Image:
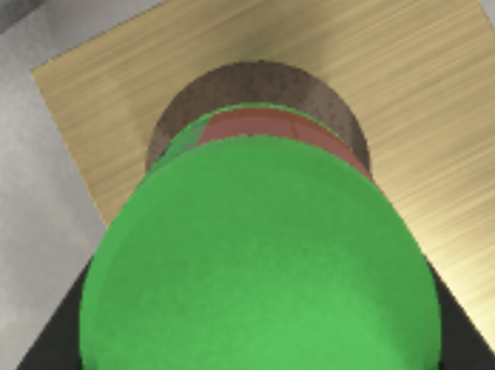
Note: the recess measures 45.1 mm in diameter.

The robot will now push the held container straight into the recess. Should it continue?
Yes. It's lined up and straight, so guide it straight in.
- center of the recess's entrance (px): x=257, y=174
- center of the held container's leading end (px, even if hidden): x=257, y=218
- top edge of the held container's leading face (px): x=257, y=114
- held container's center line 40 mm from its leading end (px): x=258, y=308
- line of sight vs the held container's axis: 14°
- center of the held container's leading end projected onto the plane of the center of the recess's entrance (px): x=257, y=184
